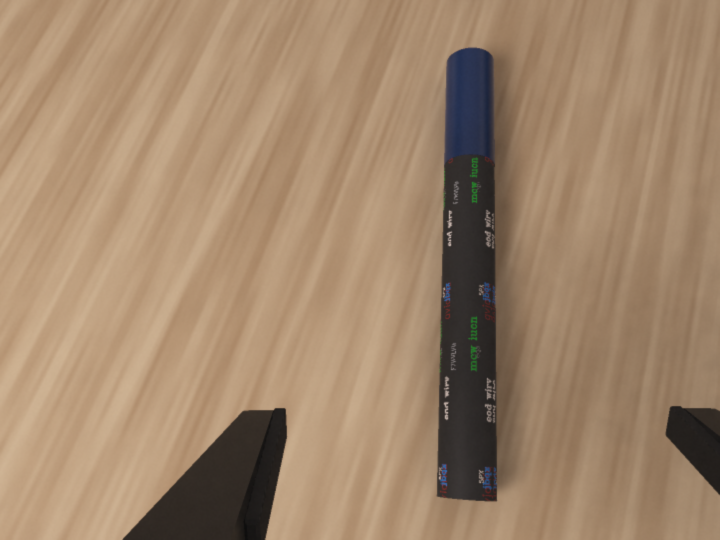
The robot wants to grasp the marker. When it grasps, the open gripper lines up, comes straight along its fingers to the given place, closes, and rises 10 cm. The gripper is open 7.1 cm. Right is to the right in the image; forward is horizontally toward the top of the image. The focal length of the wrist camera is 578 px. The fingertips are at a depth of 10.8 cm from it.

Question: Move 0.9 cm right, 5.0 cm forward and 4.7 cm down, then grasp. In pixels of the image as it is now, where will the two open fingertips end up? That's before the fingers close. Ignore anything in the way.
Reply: [342, 254] and [586, 253]

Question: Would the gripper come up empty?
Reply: Yes

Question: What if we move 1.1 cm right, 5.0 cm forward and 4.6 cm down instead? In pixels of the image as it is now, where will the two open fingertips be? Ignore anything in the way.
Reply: [351, 255] and [595, 253]

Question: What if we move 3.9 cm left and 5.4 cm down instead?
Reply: [168, 434] and [425, 433]

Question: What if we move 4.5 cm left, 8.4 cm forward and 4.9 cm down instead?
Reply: [174, 155] and [400, 154]

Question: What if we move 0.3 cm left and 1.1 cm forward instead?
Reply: [273, 363] and [641, 362]
